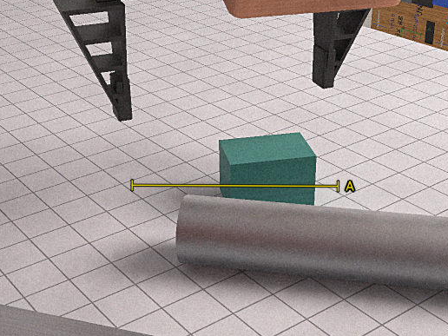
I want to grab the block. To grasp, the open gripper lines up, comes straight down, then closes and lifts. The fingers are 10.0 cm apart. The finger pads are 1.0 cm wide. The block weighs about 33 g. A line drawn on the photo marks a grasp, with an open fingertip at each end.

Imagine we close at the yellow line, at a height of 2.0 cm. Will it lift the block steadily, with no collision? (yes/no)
no
